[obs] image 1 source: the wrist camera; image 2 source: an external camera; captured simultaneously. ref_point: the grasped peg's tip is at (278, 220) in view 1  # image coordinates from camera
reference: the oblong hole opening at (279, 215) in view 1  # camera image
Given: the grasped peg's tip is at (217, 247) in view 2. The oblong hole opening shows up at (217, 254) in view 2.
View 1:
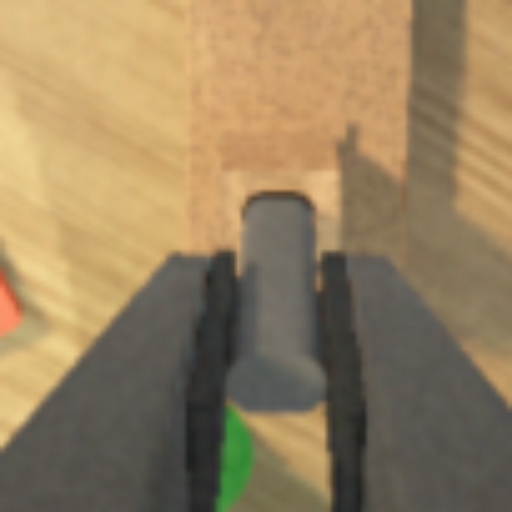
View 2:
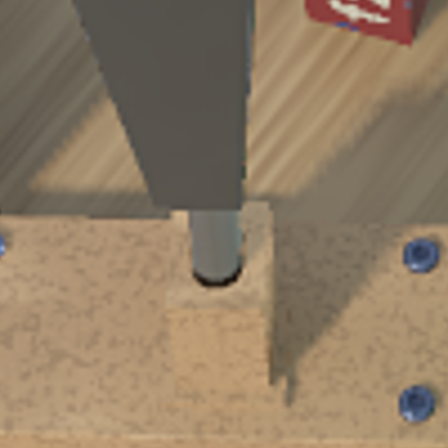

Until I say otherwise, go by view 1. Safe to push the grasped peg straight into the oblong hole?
Yes. It's lined up and straight, so guide it straight in.
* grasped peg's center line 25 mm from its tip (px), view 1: (277, 281)
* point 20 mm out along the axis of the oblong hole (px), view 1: (278, 261)
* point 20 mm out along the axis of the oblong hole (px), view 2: (208, 175)
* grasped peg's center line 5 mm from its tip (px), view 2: (215, 228)
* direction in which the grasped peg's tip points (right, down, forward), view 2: [0.01, 0.54, 0.84]
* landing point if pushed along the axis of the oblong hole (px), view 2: (218, 255)
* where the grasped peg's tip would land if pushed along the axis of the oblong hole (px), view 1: (278, 216)
